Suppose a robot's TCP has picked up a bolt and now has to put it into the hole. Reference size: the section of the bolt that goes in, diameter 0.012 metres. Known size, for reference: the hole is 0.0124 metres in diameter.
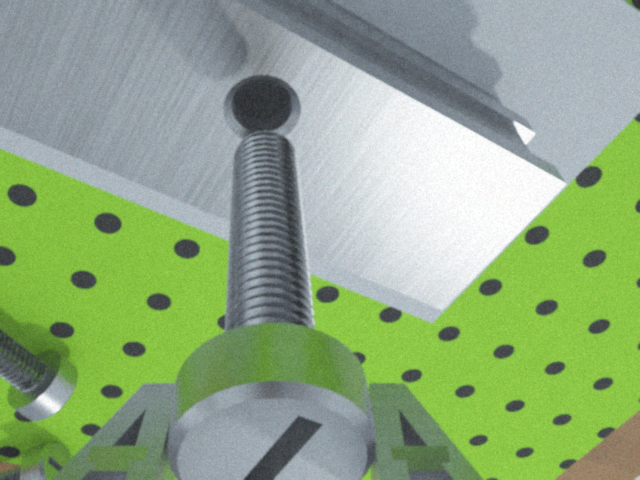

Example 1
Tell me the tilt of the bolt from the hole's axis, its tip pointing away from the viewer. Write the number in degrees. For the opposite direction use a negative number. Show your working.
Tip at x=265, y=158
50 mm back along its center line: x=270, y=353
If it were straight, that would be at x=278, y=370
The difference has a component of 17.3 px toward the viewer
At about 5.17 px/mm, that's 17.3 / 5.17 = 3.3 mm
Its rear end leans asin(3.3 / 50) = 4° that way, so its tip points away from the viewer
Answer: 4
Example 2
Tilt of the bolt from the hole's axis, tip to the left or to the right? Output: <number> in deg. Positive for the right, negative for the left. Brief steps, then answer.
Tip at x=265, y=158
50 mm back along its center line: x=270, y=353
If it were straight, that would be at x=278, y=370
The difference has a component of 7.2 px to the left
At about 7.83 px/mm, that's 7.2 / 7.83 = 0.9 mm
Its rear end leans asin(0.9 / 50) = 1° that way, so its tip points to the right
Answer: 1
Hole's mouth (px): x=262, y=110
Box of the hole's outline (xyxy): [231, 82, 292, 136]
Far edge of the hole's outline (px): x=263, y=136
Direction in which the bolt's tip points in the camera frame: [-0.06, -0.59, 0.81]
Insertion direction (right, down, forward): [-0.08, -0.64, 0.76]
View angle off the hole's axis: 29°
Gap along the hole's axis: 17.7 mm
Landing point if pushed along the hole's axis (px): x=262, y=110
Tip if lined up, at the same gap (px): x=265, y=158
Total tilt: 4°
